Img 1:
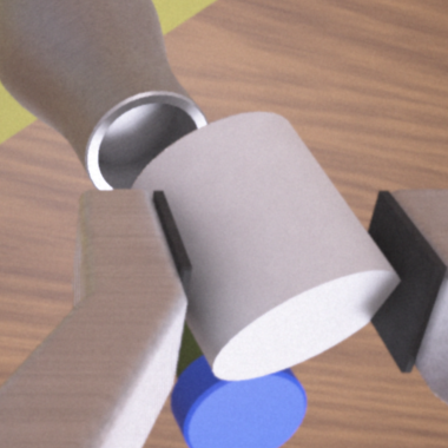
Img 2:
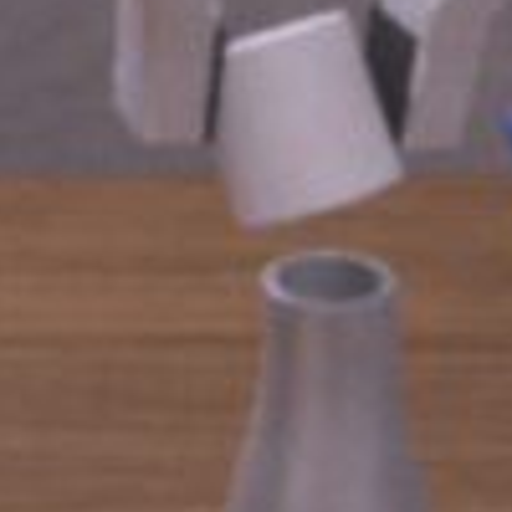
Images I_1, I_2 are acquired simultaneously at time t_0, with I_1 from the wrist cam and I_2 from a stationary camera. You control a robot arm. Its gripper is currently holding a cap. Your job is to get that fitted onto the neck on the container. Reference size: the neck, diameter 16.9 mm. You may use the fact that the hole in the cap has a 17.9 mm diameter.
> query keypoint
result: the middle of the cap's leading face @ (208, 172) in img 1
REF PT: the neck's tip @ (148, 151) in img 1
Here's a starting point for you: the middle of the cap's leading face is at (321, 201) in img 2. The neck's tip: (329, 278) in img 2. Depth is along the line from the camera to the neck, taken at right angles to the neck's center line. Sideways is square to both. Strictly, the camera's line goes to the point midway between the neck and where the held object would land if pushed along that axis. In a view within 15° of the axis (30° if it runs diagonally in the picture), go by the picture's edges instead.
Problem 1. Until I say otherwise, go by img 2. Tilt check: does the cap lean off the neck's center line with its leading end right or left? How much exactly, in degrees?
Right, 19°
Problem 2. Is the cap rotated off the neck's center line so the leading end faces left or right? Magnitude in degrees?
Right, 19°
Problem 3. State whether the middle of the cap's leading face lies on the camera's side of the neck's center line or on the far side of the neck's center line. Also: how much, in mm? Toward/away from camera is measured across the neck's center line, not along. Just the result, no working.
Camera's side, 4.6 mm
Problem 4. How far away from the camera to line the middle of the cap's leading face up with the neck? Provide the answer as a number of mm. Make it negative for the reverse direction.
4.6
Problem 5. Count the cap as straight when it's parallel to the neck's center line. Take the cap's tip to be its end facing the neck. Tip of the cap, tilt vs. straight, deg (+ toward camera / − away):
17°
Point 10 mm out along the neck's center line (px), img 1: (175, 190)
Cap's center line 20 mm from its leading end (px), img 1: (297, 315)
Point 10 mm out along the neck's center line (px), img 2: (329, 206)
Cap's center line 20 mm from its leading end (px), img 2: (269, 50)
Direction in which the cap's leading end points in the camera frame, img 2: [0.31, 0.95, -0.08]
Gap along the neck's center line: 12.7 mm
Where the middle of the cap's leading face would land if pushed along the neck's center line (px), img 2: (321, 293)
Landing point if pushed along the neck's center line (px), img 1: (171, 123)
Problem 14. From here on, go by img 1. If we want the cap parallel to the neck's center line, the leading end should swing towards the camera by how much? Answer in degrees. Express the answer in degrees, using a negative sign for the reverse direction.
-25
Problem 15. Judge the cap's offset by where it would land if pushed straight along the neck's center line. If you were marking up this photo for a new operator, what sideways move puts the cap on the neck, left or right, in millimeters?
Left, 4.4 mm
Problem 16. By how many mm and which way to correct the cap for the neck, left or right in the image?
4.4 mm left
